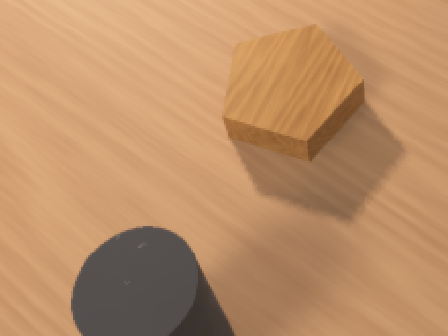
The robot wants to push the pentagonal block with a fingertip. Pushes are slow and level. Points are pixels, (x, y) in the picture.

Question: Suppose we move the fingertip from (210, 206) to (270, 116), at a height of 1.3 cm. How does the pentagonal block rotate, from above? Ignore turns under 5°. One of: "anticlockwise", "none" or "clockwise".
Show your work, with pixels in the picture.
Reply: In the picture, it goes mostly up.
The center of mass is at (290, 90).
The push's line passes through the center of mass.
Pushing up, through the center of mass, slides it with almost no turn.
Answer: none
